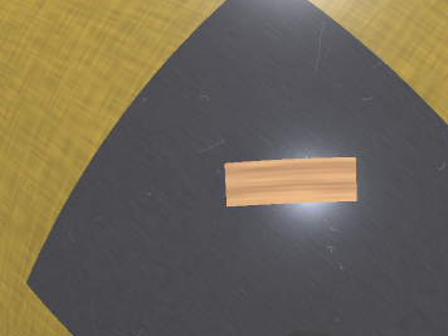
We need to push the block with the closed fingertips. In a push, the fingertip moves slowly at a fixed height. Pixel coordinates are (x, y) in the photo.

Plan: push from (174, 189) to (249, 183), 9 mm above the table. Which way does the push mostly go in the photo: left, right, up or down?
right

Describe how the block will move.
It slides along with almost no turn.
